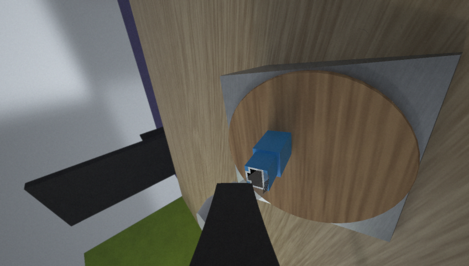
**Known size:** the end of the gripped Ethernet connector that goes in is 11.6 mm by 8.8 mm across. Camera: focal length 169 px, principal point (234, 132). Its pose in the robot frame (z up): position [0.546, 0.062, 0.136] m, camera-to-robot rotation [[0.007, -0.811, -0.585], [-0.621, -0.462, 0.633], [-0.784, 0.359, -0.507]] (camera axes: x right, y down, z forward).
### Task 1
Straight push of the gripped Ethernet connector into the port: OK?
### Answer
No. Tilt the gripped Ethernet connector's rear end 18° right and 7° towards the camera, pivoting on its tip. Twist it 9° counterclockwise, as seen from its rear end. Move the gripped Ethernet connector 3.6 mm left and 8.1 mm away from the camera. Then slide it straight in.

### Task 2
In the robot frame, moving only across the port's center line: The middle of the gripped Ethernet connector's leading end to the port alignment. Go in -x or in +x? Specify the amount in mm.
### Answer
7.0 mm -x

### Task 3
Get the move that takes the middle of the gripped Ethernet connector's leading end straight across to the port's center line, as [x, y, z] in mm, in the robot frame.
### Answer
[-7.0, 4.9, 2.6]

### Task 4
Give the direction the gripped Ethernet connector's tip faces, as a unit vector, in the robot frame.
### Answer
[-0.05, 0.05, -1.00]

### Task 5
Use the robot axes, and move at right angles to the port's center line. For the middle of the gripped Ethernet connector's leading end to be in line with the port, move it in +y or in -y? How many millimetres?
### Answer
4.9 mm +y

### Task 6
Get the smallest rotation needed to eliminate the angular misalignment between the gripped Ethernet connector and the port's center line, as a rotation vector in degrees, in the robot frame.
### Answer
[19, 3, -1]

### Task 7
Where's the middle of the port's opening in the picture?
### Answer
(256, 178)

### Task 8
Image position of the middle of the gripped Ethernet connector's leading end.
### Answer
(263, 180)

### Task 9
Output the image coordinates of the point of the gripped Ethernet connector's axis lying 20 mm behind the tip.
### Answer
(234, 202)

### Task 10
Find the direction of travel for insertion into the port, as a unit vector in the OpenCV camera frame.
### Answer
[0.50, -0.43, 0.75]

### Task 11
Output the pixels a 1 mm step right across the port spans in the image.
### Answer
1.8

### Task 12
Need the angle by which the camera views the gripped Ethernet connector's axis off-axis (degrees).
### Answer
55

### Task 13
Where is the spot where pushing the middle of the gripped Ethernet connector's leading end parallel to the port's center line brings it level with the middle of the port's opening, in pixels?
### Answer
(267, 173)
